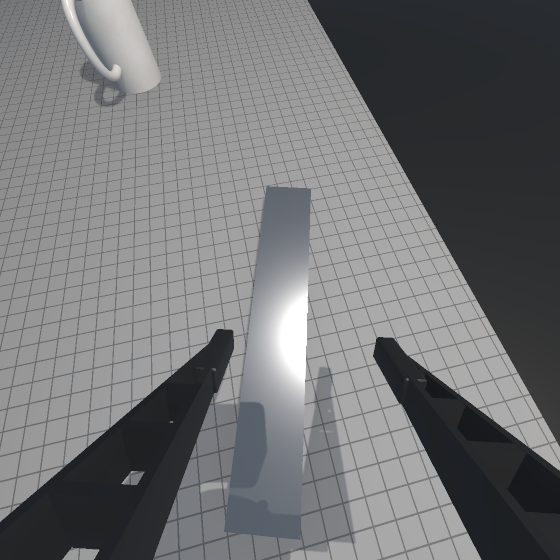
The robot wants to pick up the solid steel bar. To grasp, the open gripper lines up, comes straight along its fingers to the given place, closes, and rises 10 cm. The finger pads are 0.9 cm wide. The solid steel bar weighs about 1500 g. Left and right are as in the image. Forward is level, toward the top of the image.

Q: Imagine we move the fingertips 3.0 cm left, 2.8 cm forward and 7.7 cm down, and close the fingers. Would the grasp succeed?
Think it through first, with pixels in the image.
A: Open fingertips: [218, 317] and [298, 320]
Their height above the table: 0.0 cm
Way in: a finger hits the solid steel bar at [306, 345].
Answer: No.
